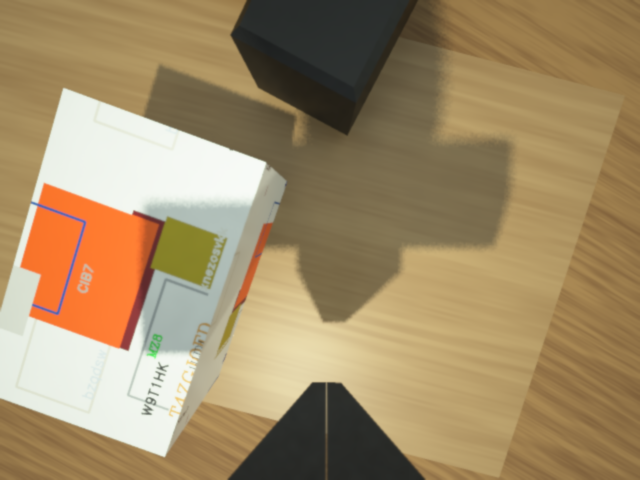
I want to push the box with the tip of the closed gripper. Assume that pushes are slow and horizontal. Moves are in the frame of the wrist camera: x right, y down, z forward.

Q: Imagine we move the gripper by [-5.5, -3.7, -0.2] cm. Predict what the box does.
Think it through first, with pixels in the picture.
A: The push goes from [326, 396] to [184, 304].
In the picture, it goes mostly left.
The center of mass is at [160, 267]. Projected to the push's height, it's at [142, 272].
The push's line passes through the center of mass.
Pushing left, through the center of mass, slides it with almost no turn.
Answer: It slides along with almost no turn.

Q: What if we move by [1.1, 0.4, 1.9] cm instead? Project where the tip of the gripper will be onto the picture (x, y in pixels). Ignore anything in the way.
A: [349, 384]

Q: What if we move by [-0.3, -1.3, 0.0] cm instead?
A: [318, 363]
